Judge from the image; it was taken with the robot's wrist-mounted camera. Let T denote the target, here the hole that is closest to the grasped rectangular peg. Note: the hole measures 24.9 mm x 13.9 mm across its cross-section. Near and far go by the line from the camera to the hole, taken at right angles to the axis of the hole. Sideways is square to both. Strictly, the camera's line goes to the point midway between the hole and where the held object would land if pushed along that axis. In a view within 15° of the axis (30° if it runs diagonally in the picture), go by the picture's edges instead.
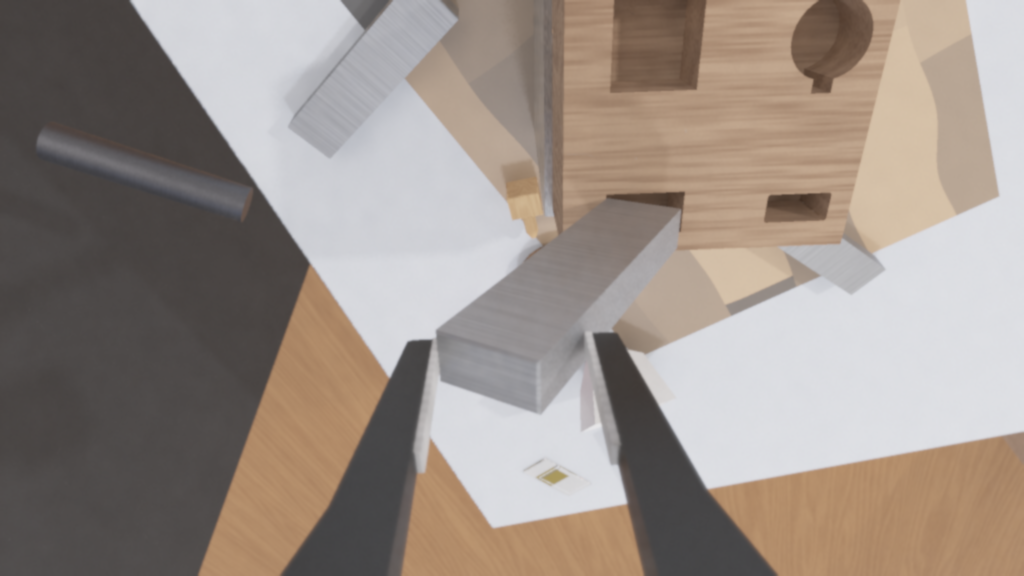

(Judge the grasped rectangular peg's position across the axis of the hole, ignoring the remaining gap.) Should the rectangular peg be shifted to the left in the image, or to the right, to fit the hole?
It should be shifted to the right.

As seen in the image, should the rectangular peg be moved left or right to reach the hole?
Right

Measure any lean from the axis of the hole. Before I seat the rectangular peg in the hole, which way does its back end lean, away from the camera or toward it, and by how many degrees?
Toward the camera, by 18 degrees.

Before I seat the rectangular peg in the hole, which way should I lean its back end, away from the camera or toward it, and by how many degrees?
Away from the camera, by 18 degrees.

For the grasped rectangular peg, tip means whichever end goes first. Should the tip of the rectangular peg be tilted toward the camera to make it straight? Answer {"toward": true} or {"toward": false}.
{"toward": true}

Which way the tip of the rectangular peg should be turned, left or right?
It should be turned to the left.

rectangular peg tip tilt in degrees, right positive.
25
